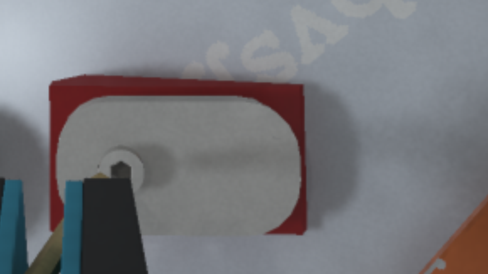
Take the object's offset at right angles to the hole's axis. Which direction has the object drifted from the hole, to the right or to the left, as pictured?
It has drifted to the left.

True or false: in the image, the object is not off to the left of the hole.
False

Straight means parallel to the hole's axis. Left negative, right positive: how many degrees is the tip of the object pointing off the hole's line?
7°
